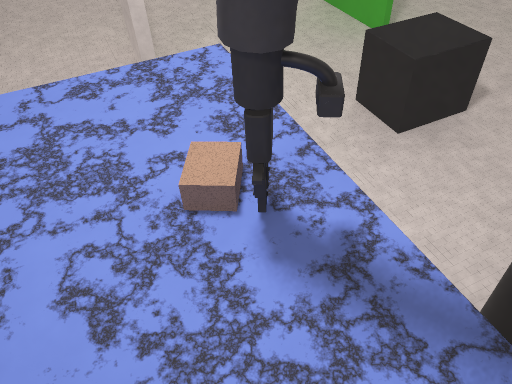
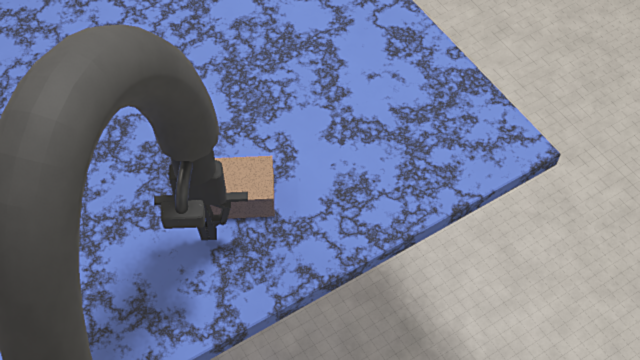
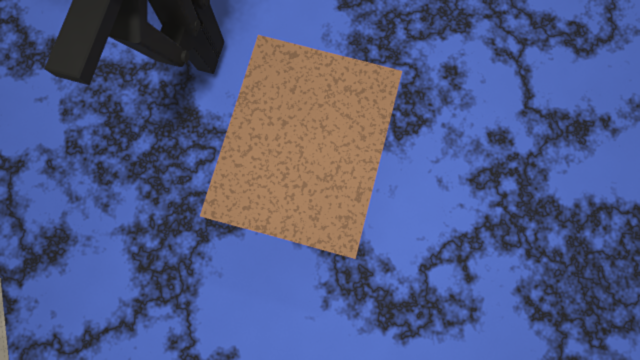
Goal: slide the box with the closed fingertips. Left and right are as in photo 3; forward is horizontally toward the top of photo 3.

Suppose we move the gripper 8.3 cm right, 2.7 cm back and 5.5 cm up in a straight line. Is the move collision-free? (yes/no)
no
